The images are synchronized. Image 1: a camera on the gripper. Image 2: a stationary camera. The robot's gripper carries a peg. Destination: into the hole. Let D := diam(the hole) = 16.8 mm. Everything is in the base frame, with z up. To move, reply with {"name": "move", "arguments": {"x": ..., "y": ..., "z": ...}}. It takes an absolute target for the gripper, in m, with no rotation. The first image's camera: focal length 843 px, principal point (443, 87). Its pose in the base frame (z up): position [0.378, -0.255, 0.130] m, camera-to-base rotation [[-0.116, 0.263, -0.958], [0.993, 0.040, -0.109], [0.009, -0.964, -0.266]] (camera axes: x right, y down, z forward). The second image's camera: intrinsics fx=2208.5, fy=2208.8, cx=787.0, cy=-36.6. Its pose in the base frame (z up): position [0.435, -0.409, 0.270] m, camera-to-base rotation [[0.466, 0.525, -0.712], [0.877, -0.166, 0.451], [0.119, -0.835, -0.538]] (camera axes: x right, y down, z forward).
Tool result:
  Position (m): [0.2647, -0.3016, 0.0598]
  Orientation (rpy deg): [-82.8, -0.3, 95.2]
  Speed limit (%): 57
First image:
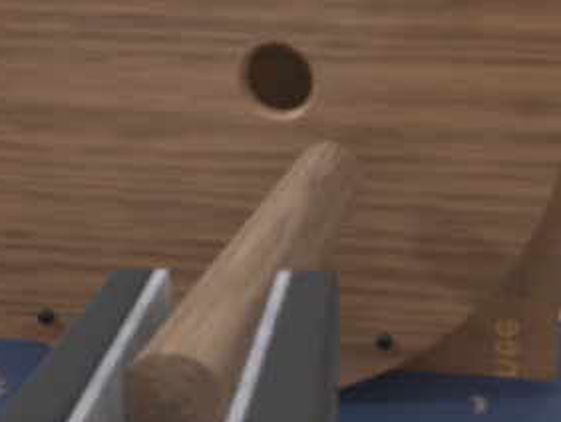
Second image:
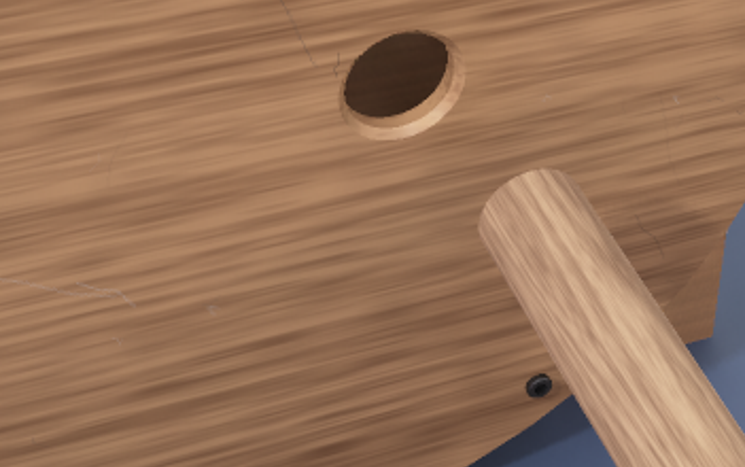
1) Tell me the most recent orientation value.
[-82.8, -0.3, 95.2]
